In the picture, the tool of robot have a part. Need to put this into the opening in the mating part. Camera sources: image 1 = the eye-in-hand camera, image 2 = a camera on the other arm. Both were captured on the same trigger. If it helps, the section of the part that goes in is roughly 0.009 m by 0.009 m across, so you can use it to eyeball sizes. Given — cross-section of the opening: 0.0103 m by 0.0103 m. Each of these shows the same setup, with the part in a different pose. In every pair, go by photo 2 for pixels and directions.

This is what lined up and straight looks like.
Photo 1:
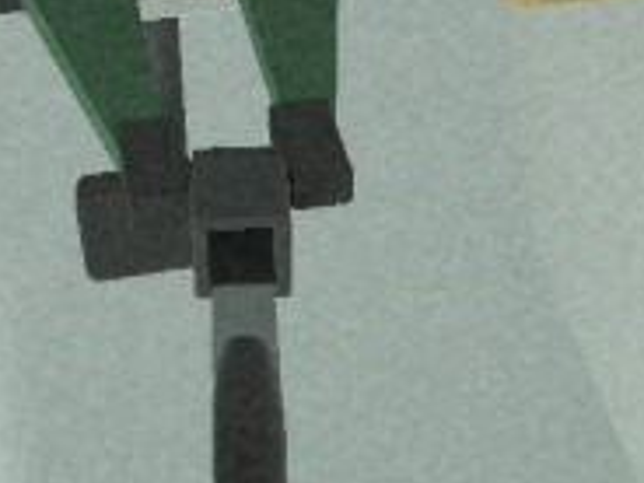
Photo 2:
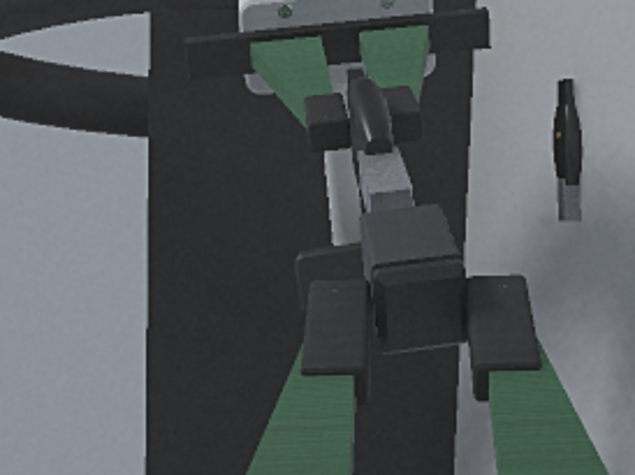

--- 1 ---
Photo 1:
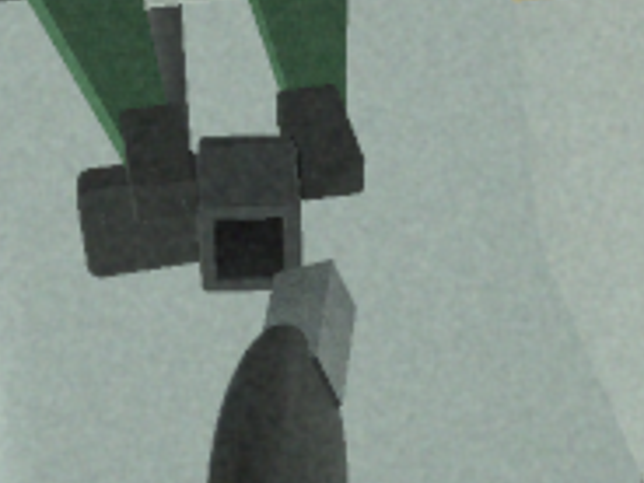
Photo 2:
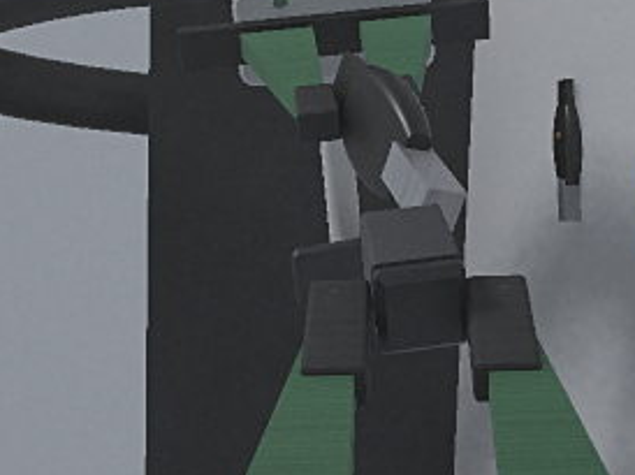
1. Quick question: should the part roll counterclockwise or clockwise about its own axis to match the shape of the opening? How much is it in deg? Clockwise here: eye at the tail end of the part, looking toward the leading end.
22° clockwise

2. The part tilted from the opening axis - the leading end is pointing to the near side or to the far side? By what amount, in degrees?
7° to the far side

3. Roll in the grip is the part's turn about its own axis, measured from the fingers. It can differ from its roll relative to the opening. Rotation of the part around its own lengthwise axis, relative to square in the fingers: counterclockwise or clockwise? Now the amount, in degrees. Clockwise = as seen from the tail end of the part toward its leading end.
22° counterclockwise

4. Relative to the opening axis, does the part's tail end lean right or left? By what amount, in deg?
9° left

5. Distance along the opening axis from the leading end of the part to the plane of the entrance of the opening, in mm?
9 mm

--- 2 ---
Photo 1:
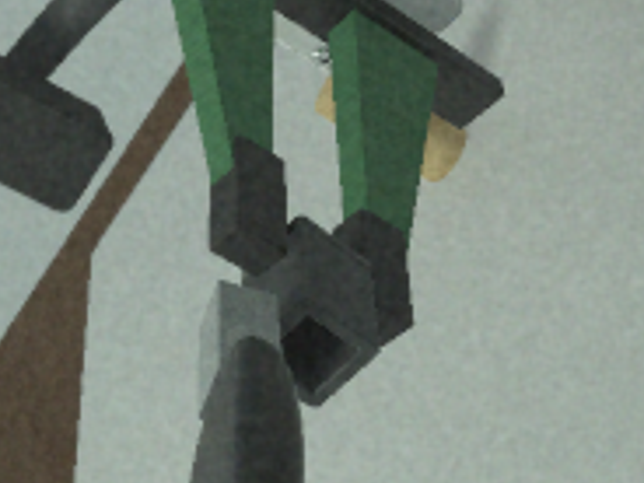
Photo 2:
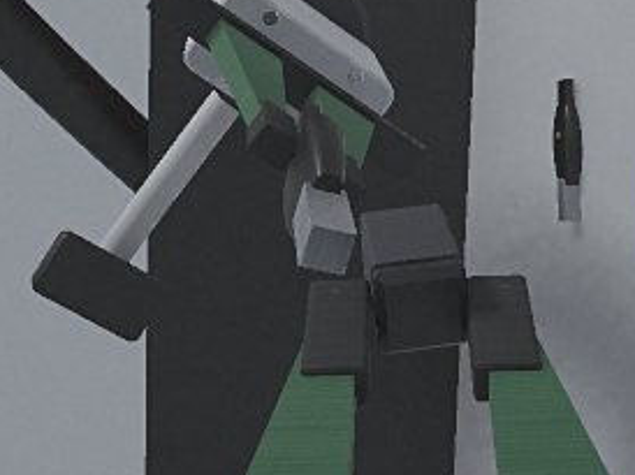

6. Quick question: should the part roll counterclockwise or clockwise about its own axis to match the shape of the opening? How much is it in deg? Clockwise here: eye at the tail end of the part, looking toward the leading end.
21° clockwise

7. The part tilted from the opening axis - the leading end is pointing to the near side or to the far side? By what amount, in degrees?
3° to the near side

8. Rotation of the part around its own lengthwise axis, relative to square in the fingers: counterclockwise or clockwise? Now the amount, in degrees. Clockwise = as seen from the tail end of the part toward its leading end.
20° clockwise

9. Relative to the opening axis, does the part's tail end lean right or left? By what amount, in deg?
1° left

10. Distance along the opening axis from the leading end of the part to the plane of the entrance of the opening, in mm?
1 mm

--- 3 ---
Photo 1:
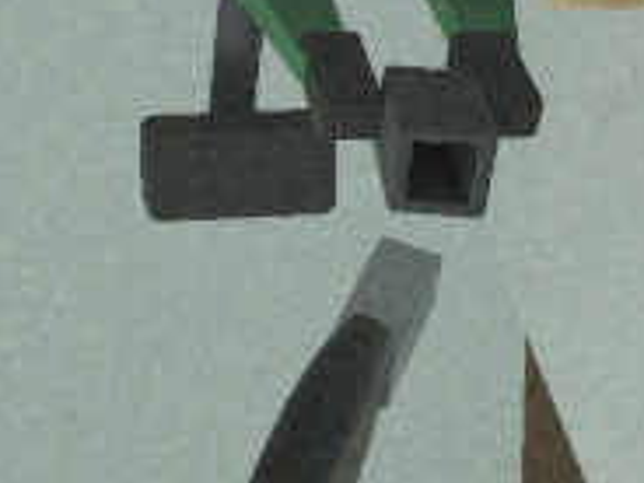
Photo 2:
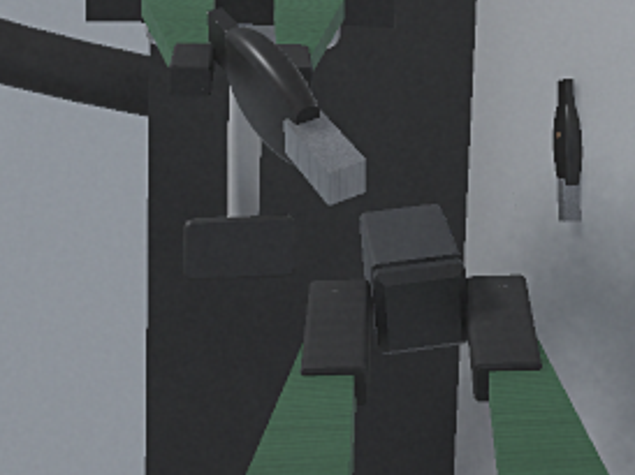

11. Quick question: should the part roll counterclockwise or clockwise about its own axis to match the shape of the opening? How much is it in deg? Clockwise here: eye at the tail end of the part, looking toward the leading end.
1° clockwise

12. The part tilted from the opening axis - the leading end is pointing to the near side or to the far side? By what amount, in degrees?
20° to the far side

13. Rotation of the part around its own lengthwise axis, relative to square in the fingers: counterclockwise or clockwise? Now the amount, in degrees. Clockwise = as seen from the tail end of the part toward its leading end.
4° clockwise

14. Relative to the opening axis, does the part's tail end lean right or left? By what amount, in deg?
20° left

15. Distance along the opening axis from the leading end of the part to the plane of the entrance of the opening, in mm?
25 mm

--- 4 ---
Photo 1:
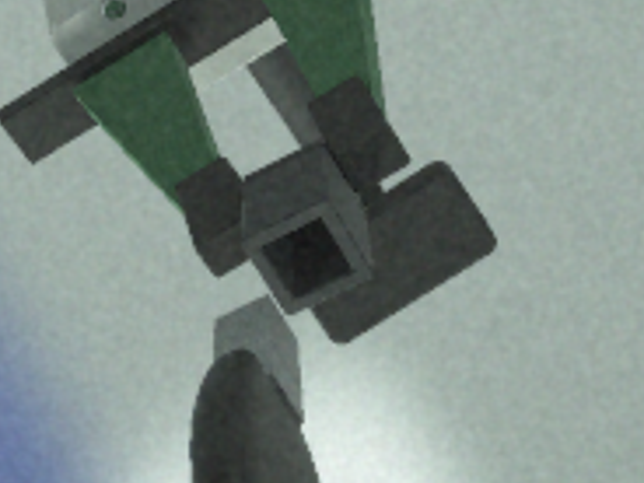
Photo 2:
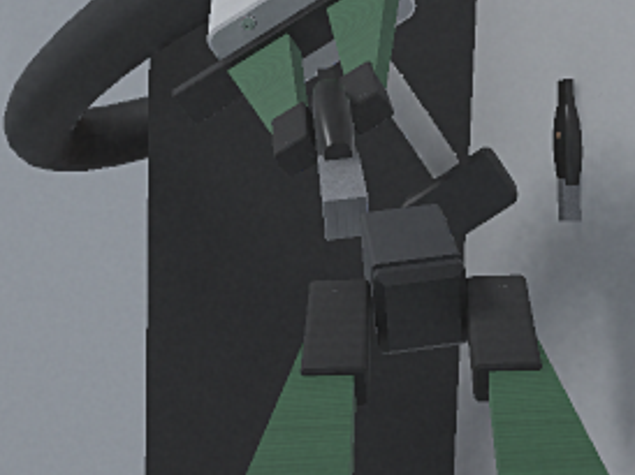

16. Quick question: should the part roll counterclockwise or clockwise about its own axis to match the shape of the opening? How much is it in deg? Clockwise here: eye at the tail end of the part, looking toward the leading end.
1° counterclockwise

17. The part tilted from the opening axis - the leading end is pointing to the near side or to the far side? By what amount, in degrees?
1° to the far side

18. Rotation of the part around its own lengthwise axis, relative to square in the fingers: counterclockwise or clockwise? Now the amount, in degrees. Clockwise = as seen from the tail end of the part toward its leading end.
27° counterclockwise

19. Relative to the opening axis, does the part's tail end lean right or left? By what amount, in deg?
1° right

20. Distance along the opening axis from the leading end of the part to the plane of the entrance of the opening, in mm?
10 mm

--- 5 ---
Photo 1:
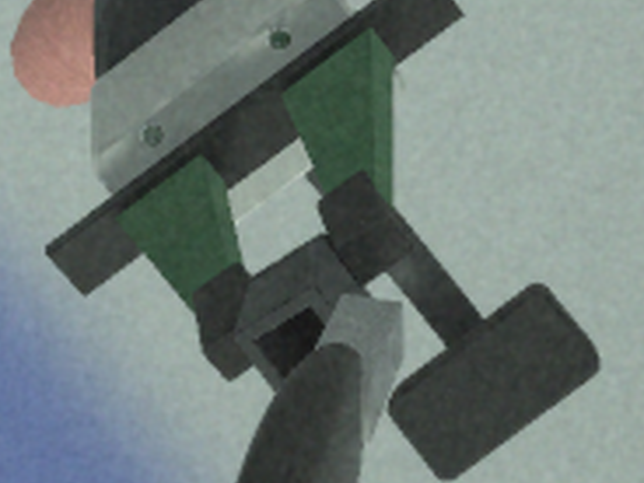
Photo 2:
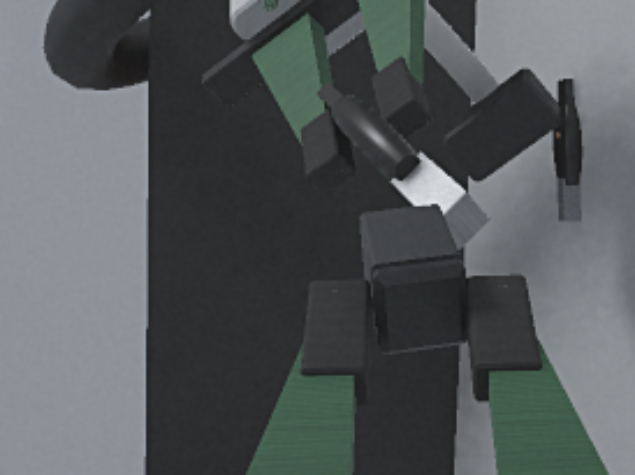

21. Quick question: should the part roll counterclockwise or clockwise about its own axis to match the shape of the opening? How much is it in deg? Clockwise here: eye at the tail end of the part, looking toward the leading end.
35° counterclockwise

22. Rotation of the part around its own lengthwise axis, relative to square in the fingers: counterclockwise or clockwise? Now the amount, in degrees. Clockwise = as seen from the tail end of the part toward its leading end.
2° counterclockwise

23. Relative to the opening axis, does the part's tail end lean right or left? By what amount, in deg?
14° left

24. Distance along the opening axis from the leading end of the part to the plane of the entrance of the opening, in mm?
4 mm
